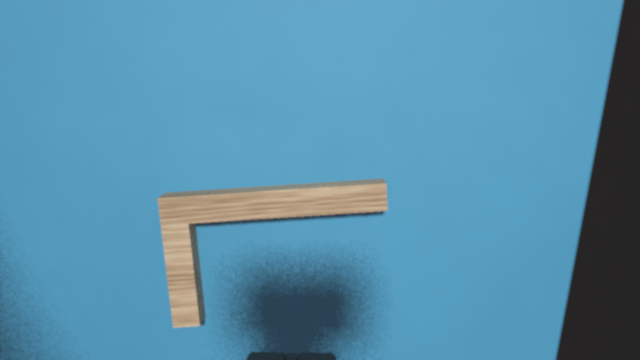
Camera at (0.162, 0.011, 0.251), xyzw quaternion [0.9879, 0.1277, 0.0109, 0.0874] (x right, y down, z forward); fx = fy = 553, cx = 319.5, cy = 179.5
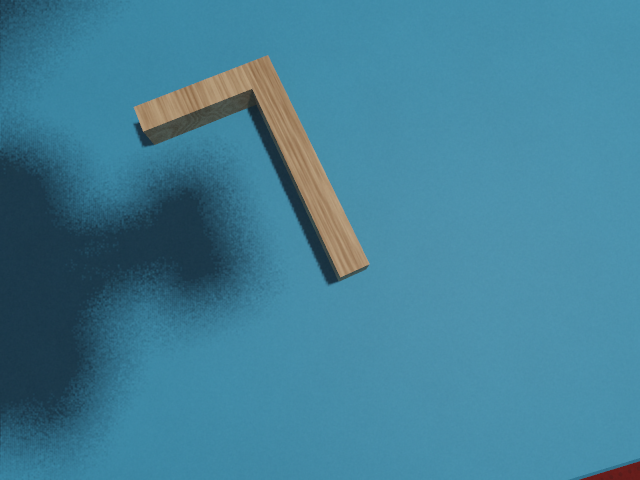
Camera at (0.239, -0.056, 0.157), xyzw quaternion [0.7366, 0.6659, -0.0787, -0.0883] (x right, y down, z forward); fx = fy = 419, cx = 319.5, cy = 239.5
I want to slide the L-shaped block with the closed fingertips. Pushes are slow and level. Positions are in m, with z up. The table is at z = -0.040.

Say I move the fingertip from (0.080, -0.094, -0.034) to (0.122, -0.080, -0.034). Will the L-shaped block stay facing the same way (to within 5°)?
Yes.
